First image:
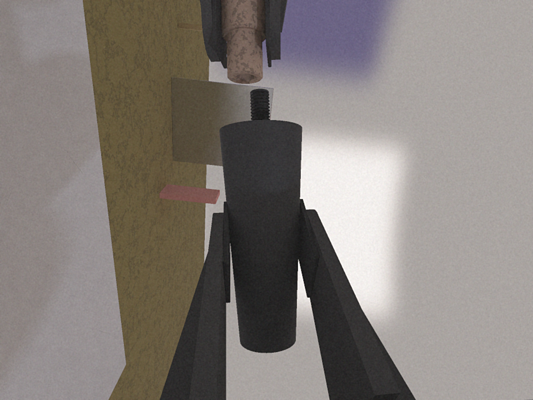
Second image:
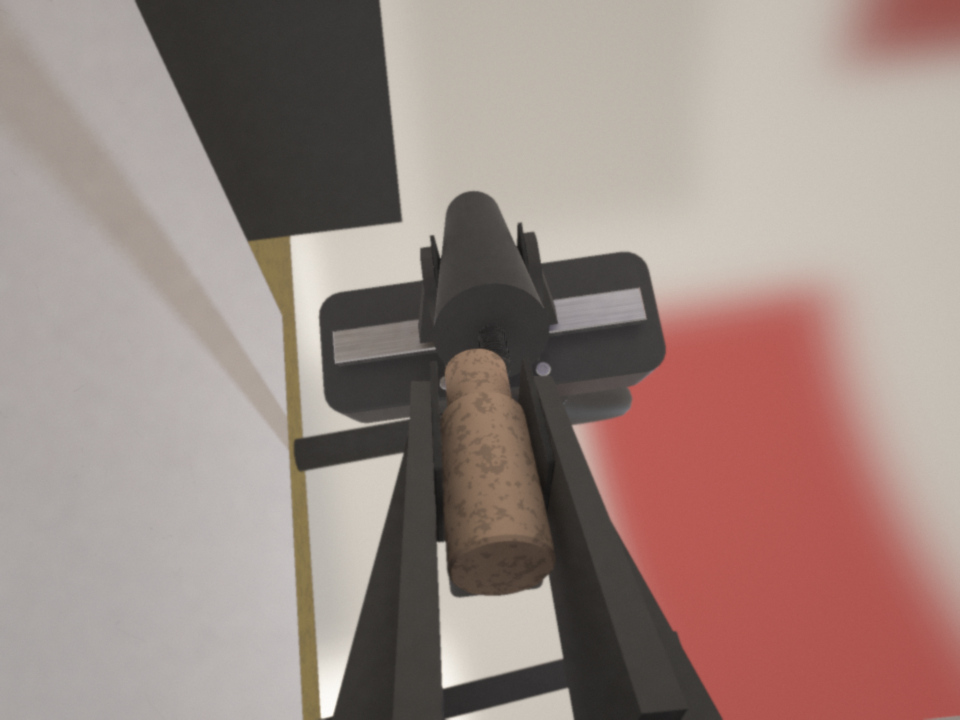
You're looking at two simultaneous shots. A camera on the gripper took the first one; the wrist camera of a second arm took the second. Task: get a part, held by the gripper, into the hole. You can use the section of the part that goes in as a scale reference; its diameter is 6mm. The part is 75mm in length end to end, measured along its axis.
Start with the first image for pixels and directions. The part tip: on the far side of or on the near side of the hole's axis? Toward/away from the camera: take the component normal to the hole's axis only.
Near side
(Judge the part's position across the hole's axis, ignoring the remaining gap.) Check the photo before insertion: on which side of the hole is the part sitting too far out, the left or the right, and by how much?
The right, 4.4 mm
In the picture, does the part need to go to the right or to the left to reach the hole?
It needs to go to the left.
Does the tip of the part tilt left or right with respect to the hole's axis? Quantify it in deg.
1° left
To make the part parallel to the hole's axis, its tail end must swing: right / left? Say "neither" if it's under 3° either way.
neither
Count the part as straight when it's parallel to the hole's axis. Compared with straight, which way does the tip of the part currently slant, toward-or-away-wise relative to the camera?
Away from the camera
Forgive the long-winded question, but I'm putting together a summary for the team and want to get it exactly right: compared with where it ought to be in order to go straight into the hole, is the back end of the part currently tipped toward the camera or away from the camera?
Toward
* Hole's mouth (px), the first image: (245, 78)
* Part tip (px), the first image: (259, 91)
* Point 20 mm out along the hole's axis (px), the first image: (246, 141)
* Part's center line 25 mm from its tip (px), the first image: (262, 173)
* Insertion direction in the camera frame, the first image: [-0.01, -1.00, -0.04]
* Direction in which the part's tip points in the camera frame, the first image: [-0.03, -1.00, 0.00]
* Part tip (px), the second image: (496, 368)
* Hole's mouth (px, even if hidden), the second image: (475, 371)
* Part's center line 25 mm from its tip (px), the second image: (486, 303)
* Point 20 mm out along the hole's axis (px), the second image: (467, 310)
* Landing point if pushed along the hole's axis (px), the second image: (500, 387)
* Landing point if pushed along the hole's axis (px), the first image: (259, 73)
